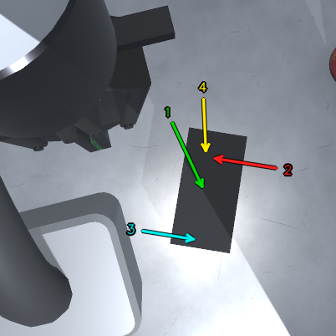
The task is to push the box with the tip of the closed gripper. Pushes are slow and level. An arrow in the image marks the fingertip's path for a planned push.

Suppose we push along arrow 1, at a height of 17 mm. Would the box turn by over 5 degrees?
Yes.
